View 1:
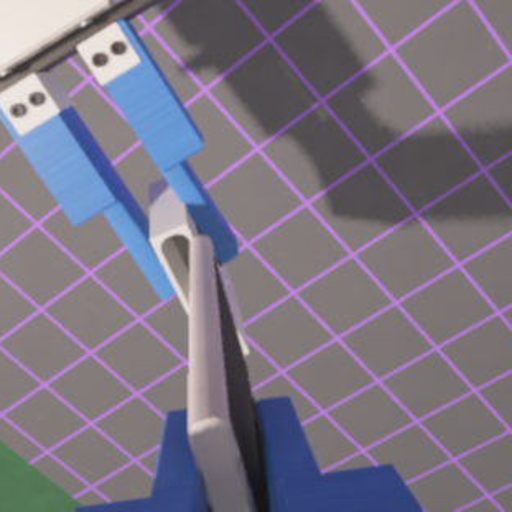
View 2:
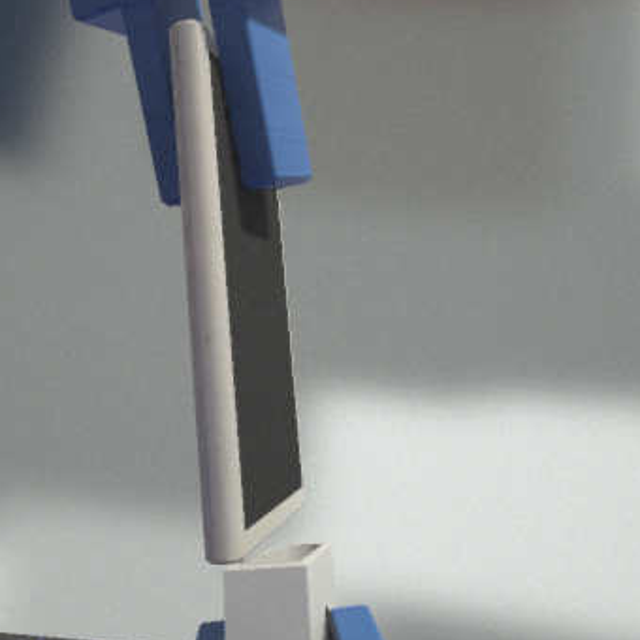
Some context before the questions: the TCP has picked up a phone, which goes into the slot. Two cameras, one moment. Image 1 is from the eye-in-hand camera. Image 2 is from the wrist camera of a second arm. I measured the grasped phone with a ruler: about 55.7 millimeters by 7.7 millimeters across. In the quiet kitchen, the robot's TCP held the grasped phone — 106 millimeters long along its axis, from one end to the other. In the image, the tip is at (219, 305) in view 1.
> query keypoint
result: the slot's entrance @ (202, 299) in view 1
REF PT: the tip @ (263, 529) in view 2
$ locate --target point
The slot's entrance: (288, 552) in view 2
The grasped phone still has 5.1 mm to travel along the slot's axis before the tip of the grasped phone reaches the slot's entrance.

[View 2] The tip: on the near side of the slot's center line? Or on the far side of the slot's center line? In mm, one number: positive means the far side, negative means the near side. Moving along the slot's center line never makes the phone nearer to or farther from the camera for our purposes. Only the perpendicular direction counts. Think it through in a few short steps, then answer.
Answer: View 2: tip at (263, 529), slot at (288, 552)
View 1: tip at (219, 305), slot at (202, 299)
Let g be the gap along the axis, d the offset away from view 2's camera, and s the offset to the right in view 2
s ≈ -5.2 mm
In view 2 it looks 5.2 mm out along the axis: 1.0 g + 0.06 d = 5.2
In view 1 it looks 3.2 mm out along the axis: 0.56 g + 0.75 d + 0.34 s = 3.2
Solving: g = 5.0 mm, d = 2.9 mm
So: 2.9
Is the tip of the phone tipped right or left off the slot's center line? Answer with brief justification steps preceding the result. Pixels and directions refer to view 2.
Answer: Tip at (263, 529)
50 mm back along its center line: (246, 307)
If it were straight, that would be at (253, 314)
The difference has a component of 6.1 px left
At about 4.21 px/mm, that's 6.1 / 4.21 = 1.4 mm
Its rear end leans asin(1.4 / 50) = 2° that way, so its tip points right
So: right
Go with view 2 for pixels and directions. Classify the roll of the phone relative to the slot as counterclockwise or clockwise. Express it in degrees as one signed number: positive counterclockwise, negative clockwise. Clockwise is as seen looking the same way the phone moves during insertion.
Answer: -8
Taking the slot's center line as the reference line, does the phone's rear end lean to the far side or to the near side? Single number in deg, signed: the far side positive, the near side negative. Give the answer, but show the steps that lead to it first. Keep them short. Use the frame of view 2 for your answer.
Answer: If it were straight, the phone would be seen about 88° from end-on
It's seen about 78° from end-on
Its rear end leans 88 - 78 = 10° to the near side, so its tip points to the far side
So: -10
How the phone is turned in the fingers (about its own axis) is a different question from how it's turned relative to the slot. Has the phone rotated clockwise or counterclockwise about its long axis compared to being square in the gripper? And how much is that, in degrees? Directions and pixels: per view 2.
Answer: 10 deg counterclockwise
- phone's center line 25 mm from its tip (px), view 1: (222, 338)
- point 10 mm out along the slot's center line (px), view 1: (204, 315)
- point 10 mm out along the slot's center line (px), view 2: (285, 504)
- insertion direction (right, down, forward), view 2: [0.07, 0.95, -0.29]
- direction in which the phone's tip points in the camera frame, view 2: [0.09, 0.99, -0.11]
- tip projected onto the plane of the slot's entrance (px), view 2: (264, 553)
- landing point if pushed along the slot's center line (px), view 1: (217, 297)
